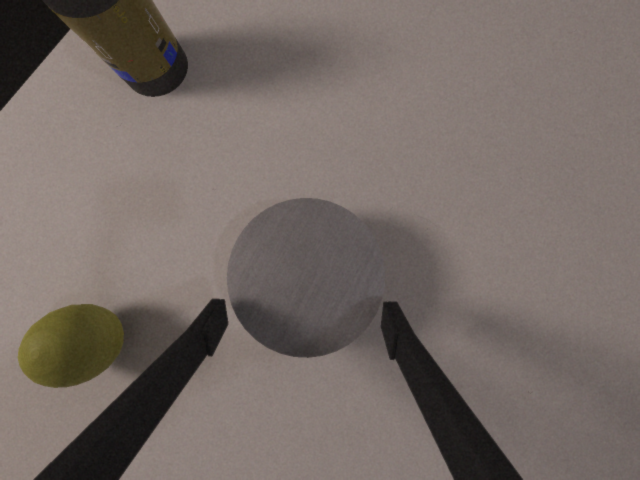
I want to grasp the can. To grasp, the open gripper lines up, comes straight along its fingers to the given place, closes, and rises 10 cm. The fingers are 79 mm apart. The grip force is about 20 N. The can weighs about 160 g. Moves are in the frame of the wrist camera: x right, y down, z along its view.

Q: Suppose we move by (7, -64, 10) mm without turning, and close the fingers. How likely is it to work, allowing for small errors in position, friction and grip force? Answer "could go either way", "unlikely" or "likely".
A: unlikely

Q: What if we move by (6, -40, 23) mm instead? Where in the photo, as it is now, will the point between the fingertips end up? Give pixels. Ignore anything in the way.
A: (316, 234)

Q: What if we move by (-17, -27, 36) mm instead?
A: (281, 256)

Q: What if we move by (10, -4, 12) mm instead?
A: (323, 299)

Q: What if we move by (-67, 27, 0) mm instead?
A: (172, 365)

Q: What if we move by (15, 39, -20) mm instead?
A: (336, 413)

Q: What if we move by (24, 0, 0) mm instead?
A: (351, 312)

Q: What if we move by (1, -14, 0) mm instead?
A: (306, 285)
